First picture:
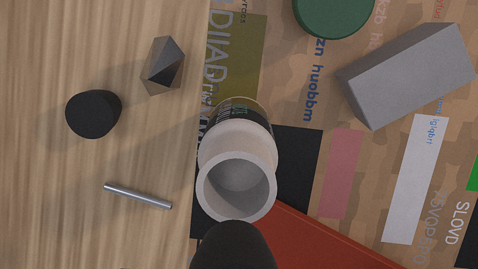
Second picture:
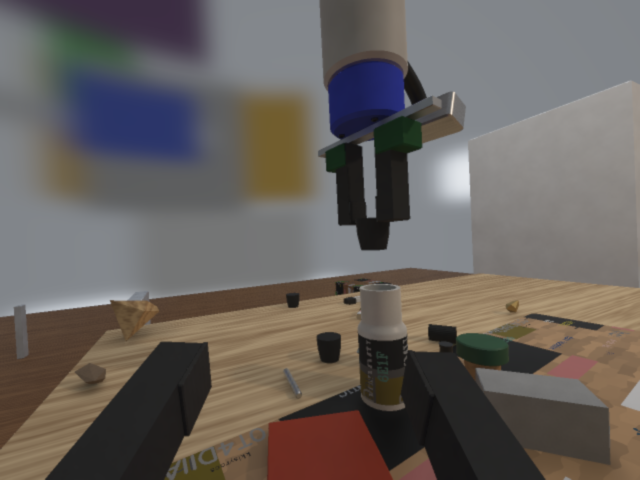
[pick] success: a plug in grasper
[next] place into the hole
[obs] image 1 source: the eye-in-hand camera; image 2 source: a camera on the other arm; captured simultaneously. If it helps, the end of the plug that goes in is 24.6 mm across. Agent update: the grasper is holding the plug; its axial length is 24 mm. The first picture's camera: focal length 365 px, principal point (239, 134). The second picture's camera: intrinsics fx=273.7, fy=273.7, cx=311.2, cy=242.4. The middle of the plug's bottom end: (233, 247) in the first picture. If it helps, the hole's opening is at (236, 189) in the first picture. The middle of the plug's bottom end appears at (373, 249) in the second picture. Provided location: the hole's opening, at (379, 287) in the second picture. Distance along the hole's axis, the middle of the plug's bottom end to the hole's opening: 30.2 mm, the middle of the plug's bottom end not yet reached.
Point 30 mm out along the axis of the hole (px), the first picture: (234, 233)
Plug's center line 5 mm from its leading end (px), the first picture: (233, 257)
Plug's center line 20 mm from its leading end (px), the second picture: (372, 223)
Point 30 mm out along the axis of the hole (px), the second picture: (378, 249)
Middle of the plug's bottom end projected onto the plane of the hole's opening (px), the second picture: (375, 288)
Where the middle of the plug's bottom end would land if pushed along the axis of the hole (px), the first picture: (235, 201)

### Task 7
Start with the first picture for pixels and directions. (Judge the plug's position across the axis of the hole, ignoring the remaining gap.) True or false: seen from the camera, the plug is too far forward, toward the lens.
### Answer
False
